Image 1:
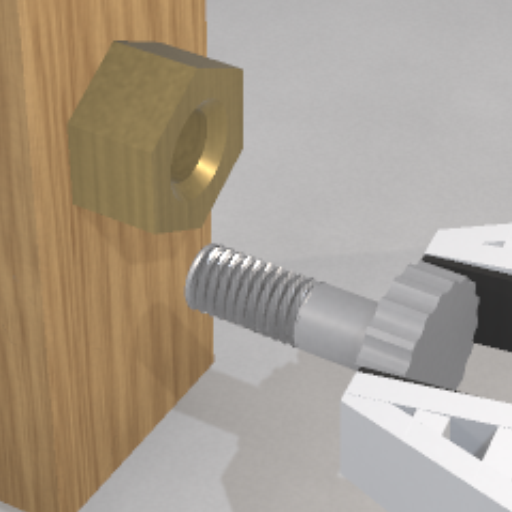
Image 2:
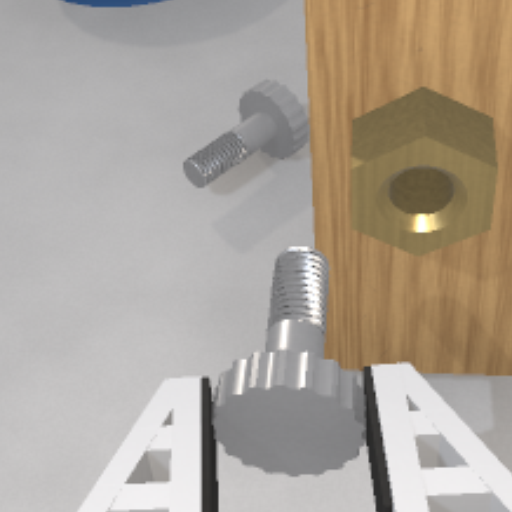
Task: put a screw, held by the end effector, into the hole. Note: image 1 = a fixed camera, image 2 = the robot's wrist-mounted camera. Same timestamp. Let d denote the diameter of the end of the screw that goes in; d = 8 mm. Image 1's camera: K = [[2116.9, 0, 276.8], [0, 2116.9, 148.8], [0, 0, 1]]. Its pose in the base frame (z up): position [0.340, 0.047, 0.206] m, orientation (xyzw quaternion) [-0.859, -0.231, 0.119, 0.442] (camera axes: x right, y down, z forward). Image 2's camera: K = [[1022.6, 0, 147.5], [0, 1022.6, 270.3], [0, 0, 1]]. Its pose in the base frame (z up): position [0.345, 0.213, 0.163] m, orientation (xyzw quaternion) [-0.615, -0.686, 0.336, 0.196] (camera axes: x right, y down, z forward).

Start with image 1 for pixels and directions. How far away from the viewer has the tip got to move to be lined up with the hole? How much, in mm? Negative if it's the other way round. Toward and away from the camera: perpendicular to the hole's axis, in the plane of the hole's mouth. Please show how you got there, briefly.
Image 1: tip at [201, 275], hole at [199, 150]
Image 2: tip at [302, 264], hole at [421, 199]
Let g be the gap along the axis, d the offset away from image 1's camera, and s the offset downward in image 1
s ≈ 13.4 mm
In image 1 it looks 4.8 mm out along the axis: 0.9 g + 0.44 d - 0.01 s = 4.8
In image 2 it looks -16.8 mm across the axis (right is positive): 0.7 d - 0.71 s = -16.8
Solving: g = 10.6 mm, d = -10.4 mm
So: 10.4
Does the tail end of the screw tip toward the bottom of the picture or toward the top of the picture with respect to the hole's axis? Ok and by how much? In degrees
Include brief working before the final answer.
Tip at [201, 275]
20 mm back along its center line: [360, 333]
If it were straight, that would be at [360, 333]
The difference has a component of 0.0 px toward the top of the picture
At about 9.32 px/mm, that's 0.0 / 9.32 = 0.0 mm
Its tail end leans asin(0.0 / 20) = 0° that way
So: 0 degrees
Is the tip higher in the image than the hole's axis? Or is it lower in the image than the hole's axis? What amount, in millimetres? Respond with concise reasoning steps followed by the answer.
Tip at [201, 275], hole at [199, 150]
Gap along the axis ≈ 10.5 mm
Pushed straight in, it lands at [122, 245]
Its miss has a component of 115.6 px toward the bottom of the picture
Scale that way ≈ 8.64 px/mm
Offset = 115.6 / 8.64 = 13.4 mm
So: lower, 13.4 mm
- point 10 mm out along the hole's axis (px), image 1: [272, 175]
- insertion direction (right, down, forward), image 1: [-0.87, -0.29, 0.41]
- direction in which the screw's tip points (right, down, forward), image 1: [-0.87, -0.29, 0.41]
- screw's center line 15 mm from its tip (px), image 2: [295, 343]
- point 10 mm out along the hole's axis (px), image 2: [422, 247]
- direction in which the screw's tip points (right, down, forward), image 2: [0.17, -0.71, 0.68]
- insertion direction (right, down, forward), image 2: [0.17, -0.71, 0.68]
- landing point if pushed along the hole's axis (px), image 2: [306, 214]
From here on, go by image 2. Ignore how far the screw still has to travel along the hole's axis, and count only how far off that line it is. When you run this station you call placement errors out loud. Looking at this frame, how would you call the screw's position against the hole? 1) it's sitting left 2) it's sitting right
1
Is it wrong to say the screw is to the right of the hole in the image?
Yes
